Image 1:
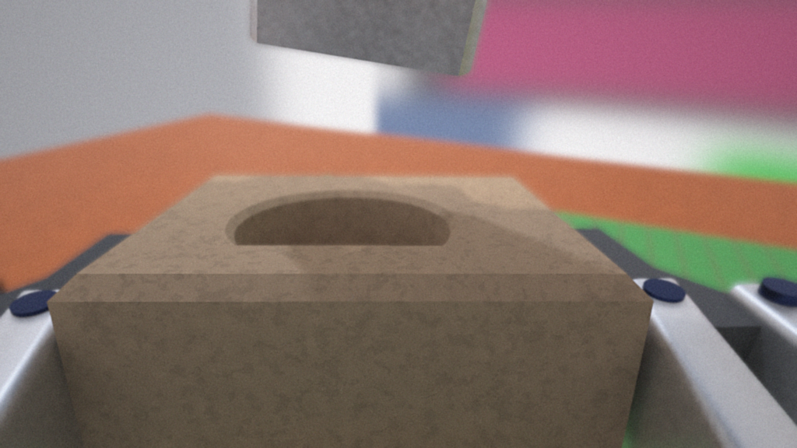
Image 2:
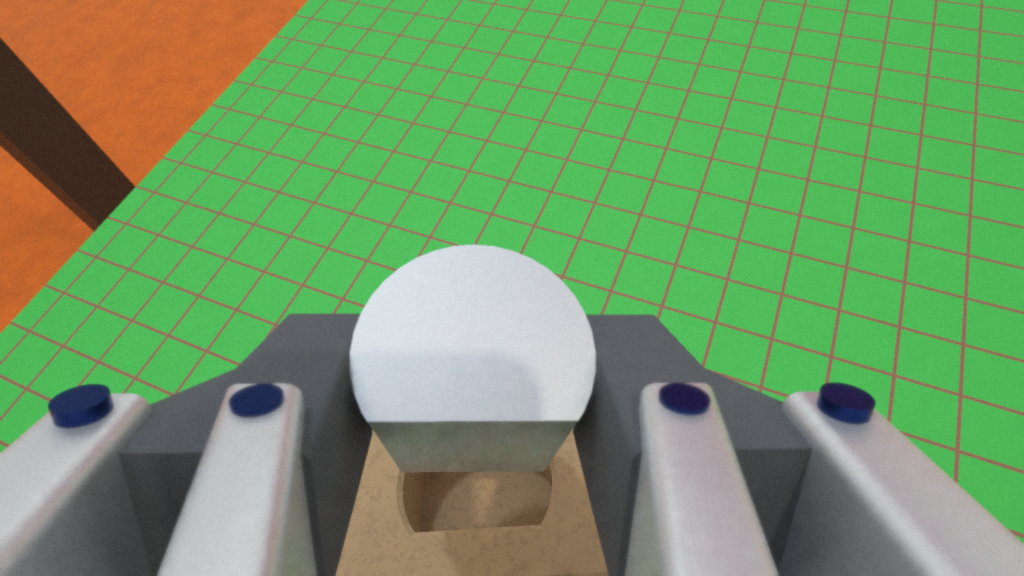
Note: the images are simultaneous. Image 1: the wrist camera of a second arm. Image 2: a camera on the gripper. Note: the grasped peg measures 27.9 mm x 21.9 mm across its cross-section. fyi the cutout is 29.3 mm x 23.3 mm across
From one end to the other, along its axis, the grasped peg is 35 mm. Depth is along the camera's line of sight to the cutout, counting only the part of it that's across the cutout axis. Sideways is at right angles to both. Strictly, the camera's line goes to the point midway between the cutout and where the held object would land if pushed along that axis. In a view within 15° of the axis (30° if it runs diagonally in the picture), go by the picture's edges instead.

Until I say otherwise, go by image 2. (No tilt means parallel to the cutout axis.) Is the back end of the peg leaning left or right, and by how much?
Right, 4°
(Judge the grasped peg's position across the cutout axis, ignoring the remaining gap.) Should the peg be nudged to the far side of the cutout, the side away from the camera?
No
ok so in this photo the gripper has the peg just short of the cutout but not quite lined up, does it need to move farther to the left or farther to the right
farther to the left
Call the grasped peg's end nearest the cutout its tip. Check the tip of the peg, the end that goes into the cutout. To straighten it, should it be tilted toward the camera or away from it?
Toward the camera
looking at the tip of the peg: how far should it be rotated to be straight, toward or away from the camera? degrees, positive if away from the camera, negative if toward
-13°
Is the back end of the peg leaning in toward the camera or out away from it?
toward
